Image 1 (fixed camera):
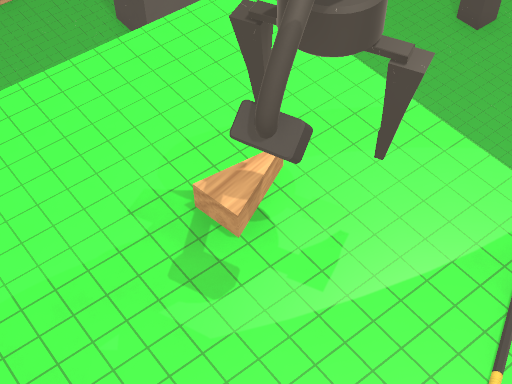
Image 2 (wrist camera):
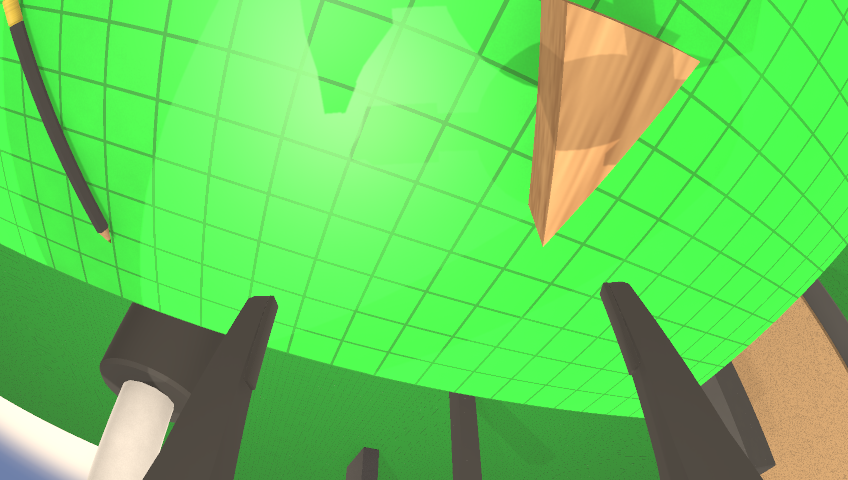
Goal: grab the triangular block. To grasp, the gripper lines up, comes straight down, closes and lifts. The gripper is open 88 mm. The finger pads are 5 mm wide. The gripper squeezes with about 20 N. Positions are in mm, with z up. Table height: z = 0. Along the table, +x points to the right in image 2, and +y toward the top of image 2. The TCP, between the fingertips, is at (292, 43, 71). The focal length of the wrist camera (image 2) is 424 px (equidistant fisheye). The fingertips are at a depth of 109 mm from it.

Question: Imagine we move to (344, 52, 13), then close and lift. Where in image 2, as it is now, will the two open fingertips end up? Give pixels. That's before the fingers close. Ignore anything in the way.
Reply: (456, 162) and (673, 161)

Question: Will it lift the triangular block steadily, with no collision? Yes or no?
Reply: Yes

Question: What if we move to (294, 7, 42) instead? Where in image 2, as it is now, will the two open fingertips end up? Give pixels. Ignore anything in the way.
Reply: (322, 307) and (556, 298)

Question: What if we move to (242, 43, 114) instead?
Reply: (73, 409) and (412, 449)

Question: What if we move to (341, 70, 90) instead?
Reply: (471, 279) and (807, 255)
